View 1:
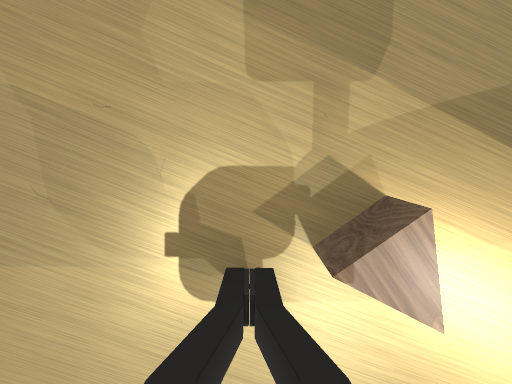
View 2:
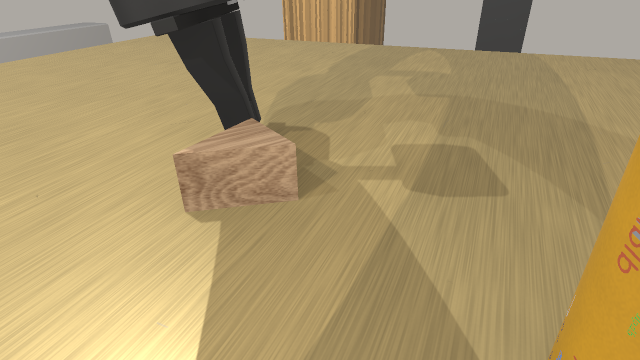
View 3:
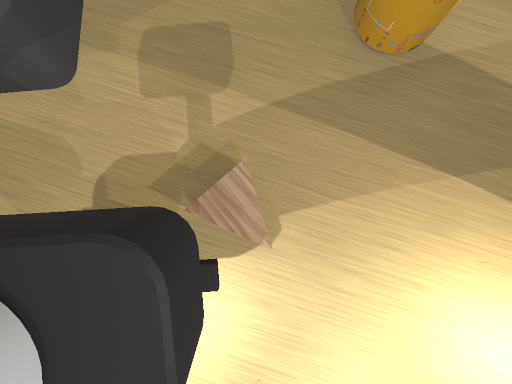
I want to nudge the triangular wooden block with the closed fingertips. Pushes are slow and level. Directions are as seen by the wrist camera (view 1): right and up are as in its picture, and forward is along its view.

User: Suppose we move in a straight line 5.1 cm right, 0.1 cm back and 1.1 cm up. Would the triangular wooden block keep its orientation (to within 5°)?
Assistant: No.

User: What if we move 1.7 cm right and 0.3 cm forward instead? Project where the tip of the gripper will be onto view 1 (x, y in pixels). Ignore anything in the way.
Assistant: (284, 280)

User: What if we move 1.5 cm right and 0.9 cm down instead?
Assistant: (281, 302)
